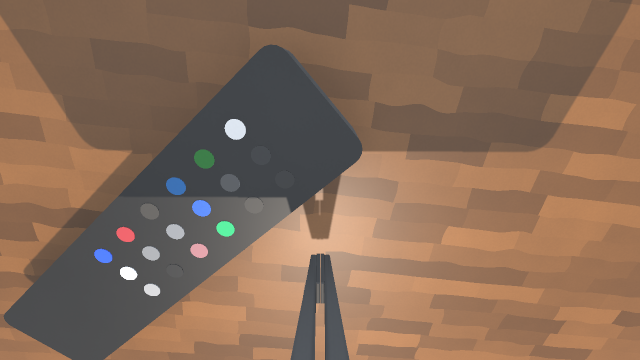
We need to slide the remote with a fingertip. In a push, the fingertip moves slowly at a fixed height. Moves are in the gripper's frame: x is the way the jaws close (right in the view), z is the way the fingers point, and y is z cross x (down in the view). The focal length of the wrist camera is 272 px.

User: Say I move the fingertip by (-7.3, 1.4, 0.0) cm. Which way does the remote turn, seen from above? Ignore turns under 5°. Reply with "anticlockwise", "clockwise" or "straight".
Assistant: clockwise

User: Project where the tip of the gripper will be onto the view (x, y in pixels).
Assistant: (162, 286)

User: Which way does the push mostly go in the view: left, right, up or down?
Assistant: left

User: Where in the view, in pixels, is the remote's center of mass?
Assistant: (169, 234)

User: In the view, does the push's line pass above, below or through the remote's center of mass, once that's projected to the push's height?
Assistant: Below it

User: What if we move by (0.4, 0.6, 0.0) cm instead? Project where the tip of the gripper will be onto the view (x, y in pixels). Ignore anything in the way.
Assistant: (329, 273)
